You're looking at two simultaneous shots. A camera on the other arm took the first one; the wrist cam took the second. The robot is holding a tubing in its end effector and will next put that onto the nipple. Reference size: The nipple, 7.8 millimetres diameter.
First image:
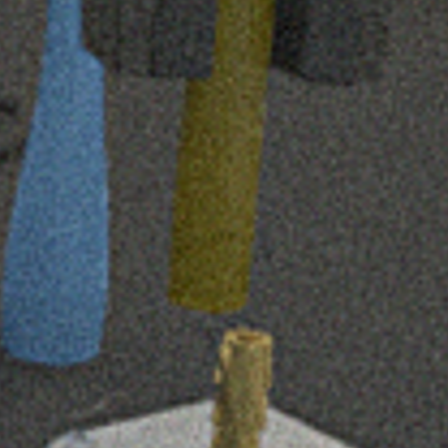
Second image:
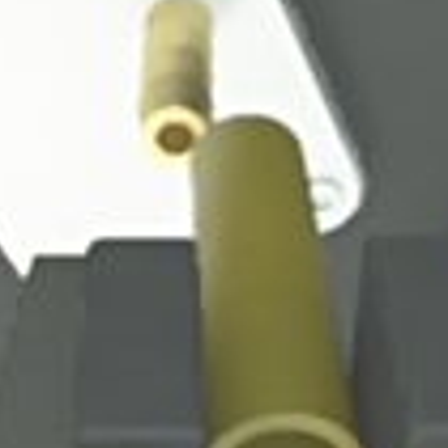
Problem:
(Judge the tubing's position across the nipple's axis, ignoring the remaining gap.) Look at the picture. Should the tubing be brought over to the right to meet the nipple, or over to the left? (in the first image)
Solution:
right
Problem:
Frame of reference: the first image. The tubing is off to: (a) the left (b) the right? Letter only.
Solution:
a
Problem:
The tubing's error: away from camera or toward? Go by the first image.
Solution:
Toward the camera.
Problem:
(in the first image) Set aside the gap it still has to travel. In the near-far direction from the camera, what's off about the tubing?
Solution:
It's too near the camera.
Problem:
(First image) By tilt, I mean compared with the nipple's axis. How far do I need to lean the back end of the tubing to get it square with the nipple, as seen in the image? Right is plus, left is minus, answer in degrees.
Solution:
2°
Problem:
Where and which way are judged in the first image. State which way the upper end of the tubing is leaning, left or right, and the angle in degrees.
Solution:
Left, 2 degrees
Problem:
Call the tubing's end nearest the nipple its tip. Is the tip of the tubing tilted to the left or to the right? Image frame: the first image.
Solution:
The tip is tilted to the right.
